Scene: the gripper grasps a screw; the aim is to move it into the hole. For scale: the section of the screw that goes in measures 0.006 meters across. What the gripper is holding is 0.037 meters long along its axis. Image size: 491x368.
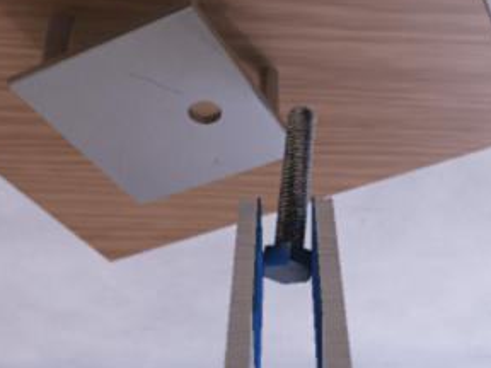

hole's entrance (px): (204, 112)
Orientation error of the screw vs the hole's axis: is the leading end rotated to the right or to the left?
right
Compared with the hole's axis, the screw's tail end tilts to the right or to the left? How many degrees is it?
6° left
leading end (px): (302, 113)
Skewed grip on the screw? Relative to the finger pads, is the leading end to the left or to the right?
right
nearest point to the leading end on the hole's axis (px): (204, 120)
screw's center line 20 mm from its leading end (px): (294, 196)
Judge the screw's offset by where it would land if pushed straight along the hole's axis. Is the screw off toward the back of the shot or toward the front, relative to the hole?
Toward the front
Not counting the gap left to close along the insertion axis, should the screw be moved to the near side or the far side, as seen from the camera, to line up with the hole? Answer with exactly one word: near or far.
far
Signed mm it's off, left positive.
-20.5 mm
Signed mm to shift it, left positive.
20.5 mm
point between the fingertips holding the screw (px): (286, 235)
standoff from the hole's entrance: 2.1 mm
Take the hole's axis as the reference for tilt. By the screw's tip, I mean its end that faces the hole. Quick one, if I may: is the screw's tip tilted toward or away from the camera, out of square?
Toward
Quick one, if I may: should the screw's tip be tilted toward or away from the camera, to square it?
Away
